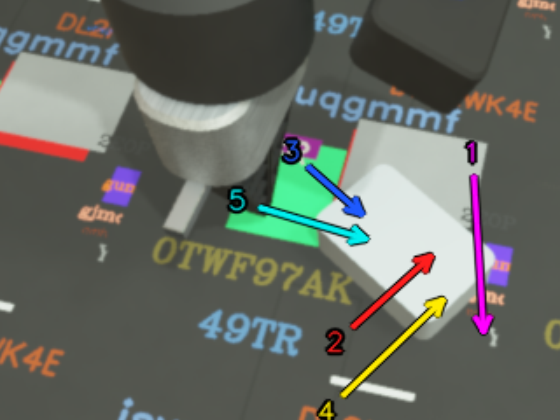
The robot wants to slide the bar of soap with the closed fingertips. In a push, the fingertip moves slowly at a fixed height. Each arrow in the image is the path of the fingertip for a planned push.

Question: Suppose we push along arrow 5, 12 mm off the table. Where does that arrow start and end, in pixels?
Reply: From (260, 207) to (365, 238)

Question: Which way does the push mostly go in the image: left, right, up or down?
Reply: right

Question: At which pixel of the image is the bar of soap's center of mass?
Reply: (403, 250)

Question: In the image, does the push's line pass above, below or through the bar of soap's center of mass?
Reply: Through it

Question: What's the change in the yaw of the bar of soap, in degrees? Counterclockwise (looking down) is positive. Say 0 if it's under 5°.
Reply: 0
